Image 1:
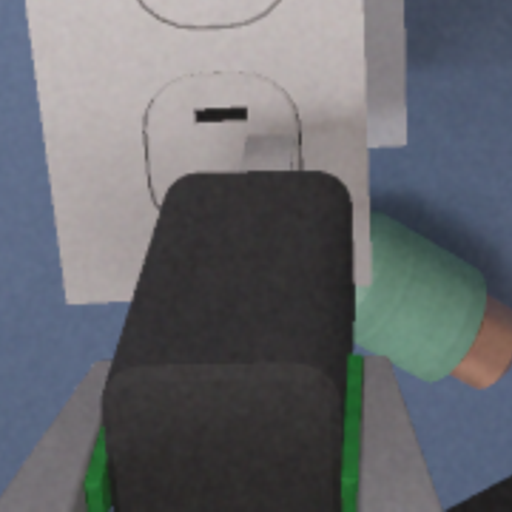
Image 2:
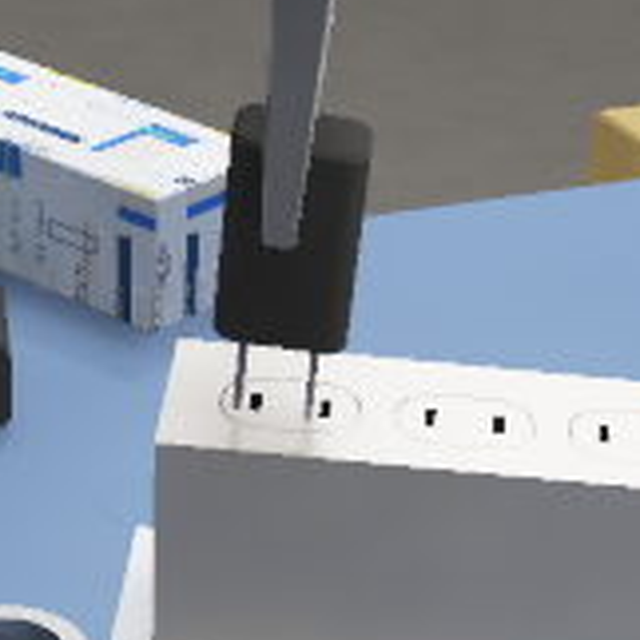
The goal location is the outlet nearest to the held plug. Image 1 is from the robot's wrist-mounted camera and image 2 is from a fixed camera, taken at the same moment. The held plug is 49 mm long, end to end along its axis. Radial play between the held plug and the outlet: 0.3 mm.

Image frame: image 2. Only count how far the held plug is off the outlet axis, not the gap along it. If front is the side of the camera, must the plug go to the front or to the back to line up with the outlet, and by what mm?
To the back, 6.4 mm.

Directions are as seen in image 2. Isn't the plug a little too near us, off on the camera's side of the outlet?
Yes

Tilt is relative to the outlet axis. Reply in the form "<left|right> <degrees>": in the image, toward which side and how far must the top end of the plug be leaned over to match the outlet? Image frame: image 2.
left 3

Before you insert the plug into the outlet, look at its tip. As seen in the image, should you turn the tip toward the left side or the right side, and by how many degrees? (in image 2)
The right side, 3 degrees

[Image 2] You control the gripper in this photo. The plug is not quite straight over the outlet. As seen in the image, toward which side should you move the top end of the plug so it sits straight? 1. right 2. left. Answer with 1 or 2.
2

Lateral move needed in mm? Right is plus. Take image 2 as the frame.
3.2 mm

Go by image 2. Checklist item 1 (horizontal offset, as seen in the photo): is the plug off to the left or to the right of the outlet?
Left

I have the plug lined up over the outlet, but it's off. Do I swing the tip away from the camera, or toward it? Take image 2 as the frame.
Away from the camera.

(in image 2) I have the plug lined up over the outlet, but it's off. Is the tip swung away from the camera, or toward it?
Toward the camera.
